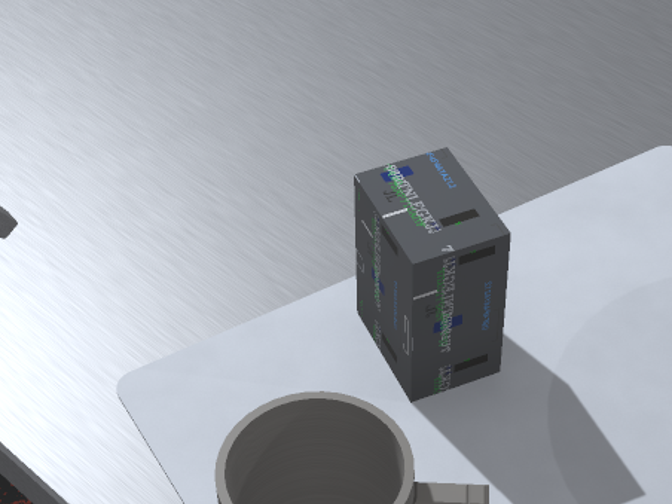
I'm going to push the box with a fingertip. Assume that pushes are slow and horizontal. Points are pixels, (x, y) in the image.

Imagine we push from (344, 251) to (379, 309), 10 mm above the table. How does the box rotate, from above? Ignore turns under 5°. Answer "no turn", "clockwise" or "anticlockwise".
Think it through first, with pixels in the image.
In the image, it goes mostly down.
The center of mass is at (428, 275). Projected to the push's height, it's at (427, 328).
The push's line passes left of the center of mass.
Pushing down, left of the center of mass, turns it counterclockwise.
Answer: anticlockwise
